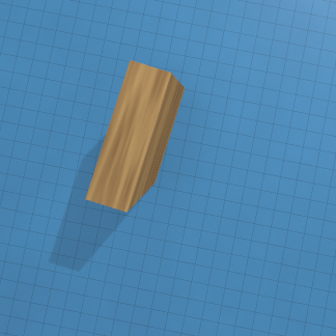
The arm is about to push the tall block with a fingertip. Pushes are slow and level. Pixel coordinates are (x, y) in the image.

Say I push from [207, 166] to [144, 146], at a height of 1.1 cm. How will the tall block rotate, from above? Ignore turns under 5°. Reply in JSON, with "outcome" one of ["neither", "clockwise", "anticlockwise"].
{"outcome": "clockwise"}
